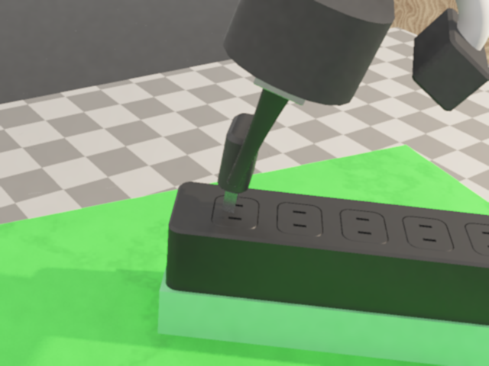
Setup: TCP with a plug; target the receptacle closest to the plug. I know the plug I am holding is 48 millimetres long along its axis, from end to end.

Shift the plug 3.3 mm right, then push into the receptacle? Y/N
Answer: No. Swing the plug's back end 5 degrees left and 3 degrees away from the camera, pivoting on its tip. Roll it 7 degrees counterclockwise, as seen from its back end. Then make that move, and guide it straight in.
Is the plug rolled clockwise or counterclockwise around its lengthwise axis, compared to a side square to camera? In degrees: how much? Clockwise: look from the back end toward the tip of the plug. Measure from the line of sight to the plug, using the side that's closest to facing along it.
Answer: clockwise, 5 degrees
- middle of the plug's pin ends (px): (230, 204)
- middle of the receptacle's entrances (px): (235, 211)
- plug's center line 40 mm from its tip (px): (243, 139)
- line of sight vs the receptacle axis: 57 degrees
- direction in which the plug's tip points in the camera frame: [-0.18, 0.82, 0.55]
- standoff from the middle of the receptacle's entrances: 3.9 mm
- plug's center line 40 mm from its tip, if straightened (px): (236, 136)
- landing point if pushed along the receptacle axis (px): (229, 210)
